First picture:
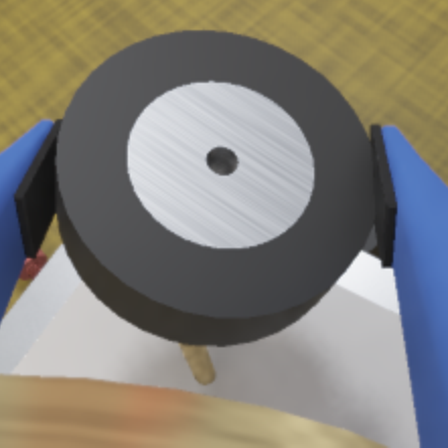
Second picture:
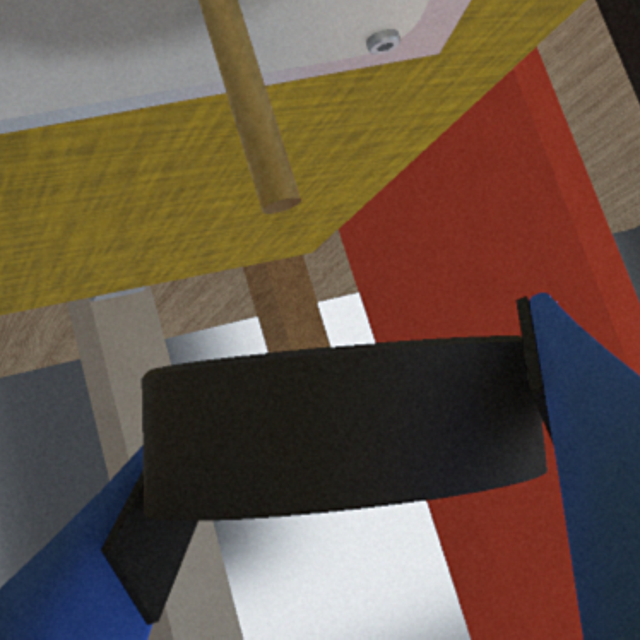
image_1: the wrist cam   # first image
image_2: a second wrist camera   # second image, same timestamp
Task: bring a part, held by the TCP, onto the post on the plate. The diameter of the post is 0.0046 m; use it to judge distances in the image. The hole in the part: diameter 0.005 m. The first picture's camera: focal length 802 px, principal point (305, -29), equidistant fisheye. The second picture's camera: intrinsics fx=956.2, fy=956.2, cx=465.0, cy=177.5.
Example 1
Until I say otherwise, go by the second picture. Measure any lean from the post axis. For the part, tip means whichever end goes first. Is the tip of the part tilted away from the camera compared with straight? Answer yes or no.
no
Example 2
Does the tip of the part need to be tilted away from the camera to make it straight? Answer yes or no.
yes
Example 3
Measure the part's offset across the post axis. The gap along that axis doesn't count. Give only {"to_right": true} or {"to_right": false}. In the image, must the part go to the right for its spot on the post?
{"to_right": false}
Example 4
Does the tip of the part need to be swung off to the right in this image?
No.
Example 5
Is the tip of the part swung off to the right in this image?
Yes.
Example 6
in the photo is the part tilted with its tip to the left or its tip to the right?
right
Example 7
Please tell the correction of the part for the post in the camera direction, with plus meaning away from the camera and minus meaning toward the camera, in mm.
-18.2 mm
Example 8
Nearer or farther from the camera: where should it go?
nearer
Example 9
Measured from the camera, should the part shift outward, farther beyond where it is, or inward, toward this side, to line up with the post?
Inward
